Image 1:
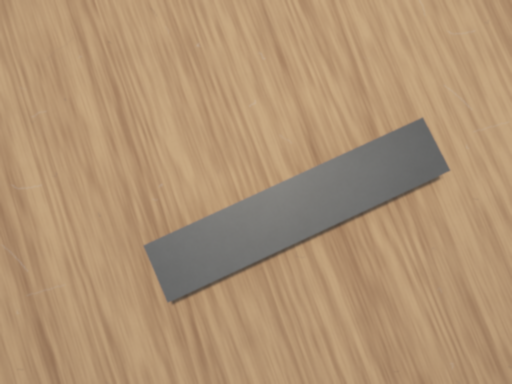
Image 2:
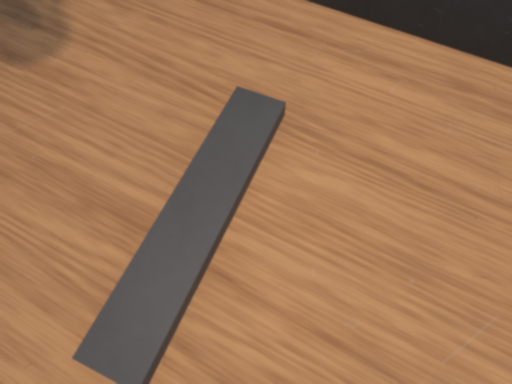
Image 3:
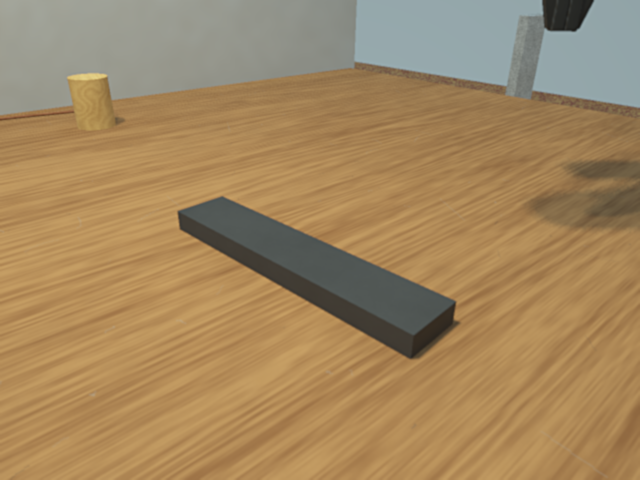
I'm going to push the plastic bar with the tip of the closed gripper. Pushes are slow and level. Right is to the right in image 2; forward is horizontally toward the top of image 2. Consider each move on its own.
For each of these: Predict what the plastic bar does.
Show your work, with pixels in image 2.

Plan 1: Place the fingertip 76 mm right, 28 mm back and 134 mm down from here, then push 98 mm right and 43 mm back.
Center of mass: (198, 213)
Path: (179, 89) to (305, 132)
Looking along the push, its line passes 89 mm left of the center of mass.
Pushing on the left turns it clockwise.
Answer: It slides, and turns clockwise by about 30° (seen from above).

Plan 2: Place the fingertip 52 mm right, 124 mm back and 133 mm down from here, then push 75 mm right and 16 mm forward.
Center of mass: (198, 213)
Path: (130, 196) to (241, 175)
Looking along the push, its line passes 21 mm left of the center of mass.
Pushing on the left turns it clockwise.
Answer: It slides, and turns clockwise by about 20° (seen from above).

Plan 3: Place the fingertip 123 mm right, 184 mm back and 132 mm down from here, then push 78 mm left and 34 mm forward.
Center of mass: (198, 213)
Path: (230, 285) to (111, 232)
Looking along the push, its line passes 35 mm left of the center of mass.
Pushing on the left turns it clockwise.
Answer: It slides, and turns clockwise by about 35° (seen from above).

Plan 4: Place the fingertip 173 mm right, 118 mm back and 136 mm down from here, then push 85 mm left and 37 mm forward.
Center of mass: (198, 213)
Path: (307, 189) to (189, 145)
Looking along the push, its line passes 46 mm right of the center of mass.
Pushing on the right turns it counterclockwise.
Answer: It slides, and turns counterclockwise by about 30° (seen from above).

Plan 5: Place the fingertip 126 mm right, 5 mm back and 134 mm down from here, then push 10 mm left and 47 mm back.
Center of mass: (198, 213)
Path: (242, 68) to (228, 112)
Looking along the push, its line passes 1 mm right of the center of mass.
That leaves almost no lever to turn it.
Answer: It slides along with almost no turn.
